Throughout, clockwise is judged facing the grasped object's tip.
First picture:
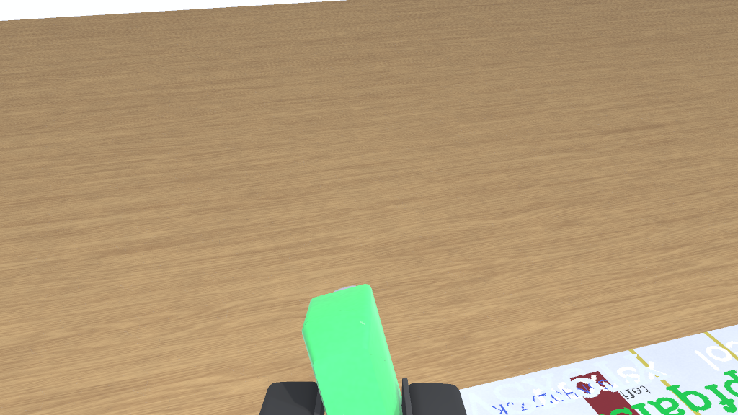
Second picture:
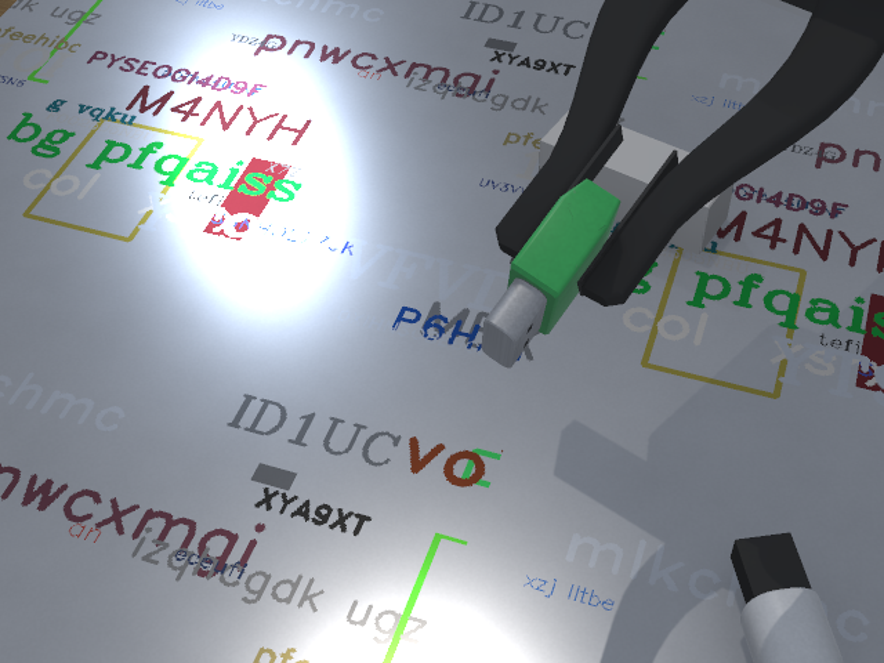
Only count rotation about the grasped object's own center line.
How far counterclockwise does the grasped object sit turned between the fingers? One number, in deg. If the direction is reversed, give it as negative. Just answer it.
-16
